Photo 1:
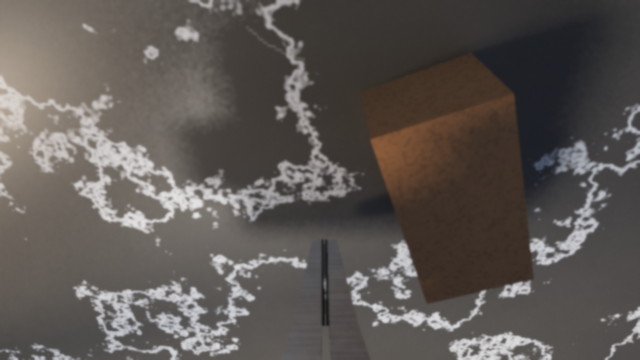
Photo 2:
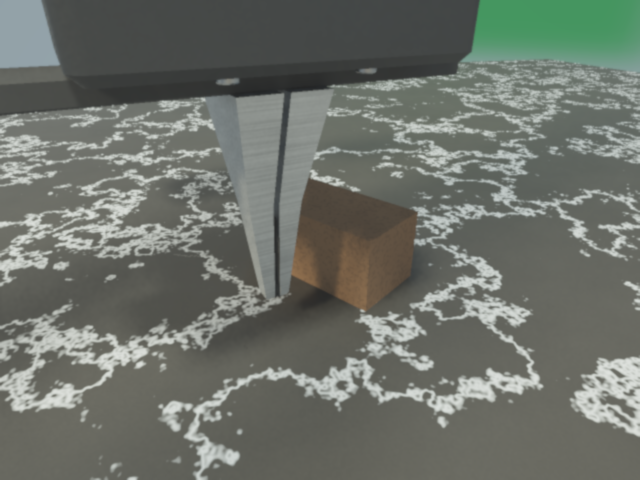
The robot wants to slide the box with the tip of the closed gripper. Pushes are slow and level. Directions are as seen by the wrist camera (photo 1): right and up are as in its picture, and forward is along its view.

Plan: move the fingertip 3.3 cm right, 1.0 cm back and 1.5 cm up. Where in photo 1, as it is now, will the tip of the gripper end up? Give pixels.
(434, 199)

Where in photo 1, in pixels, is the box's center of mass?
(447, 186)

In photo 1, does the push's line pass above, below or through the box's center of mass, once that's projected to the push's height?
Below it

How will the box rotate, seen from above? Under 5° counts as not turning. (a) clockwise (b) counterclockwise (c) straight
b

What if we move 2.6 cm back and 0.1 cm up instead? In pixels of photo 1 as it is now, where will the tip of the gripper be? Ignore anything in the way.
(325, 256)

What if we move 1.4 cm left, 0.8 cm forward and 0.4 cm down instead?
(283, 251)

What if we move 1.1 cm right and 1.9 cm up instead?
(358, 188)
